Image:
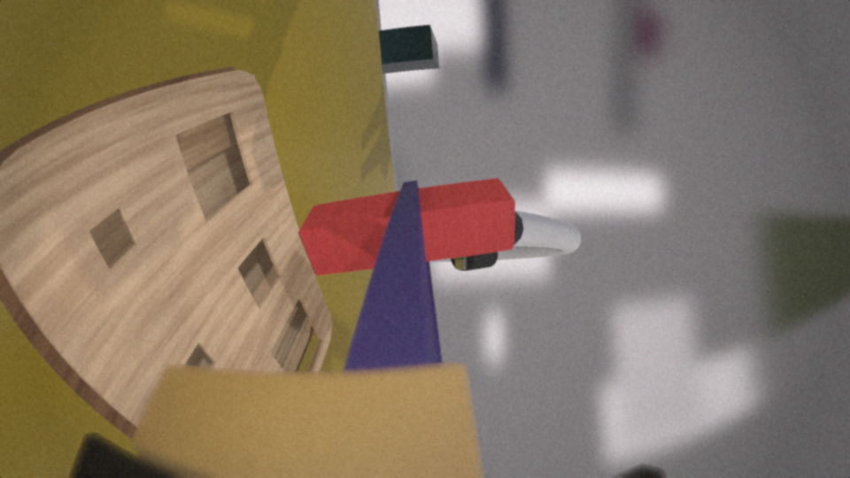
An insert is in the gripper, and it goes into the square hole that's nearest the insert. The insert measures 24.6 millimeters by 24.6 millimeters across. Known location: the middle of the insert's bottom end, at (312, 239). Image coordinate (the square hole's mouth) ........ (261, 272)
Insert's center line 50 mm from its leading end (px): (415, 224)
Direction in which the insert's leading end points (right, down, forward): [-0.99, 0.14, 0.03]
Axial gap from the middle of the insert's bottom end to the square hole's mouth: 31.0 mm
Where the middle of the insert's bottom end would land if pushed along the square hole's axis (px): (261, 241)
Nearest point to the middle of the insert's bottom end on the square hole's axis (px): (312, 273)
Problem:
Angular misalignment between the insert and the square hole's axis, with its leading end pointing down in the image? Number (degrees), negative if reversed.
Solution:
7
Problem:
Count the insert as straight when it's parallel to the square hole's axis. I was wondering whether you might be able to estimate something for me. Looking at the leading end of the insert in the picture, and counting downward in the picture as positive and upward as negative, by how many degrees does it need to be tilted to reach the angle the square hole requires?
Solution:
-7°
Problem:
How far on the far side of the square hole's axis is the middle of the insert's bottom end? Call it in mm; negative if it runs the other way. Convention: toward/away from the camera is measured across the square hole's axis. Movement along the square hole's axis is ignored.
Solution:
0.8
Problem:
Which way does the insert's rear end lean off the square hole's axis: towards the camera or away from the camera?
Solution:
Away
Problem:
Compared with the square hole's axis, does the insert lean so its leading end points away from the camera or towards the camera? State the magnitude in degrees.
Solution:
Towards, 5°
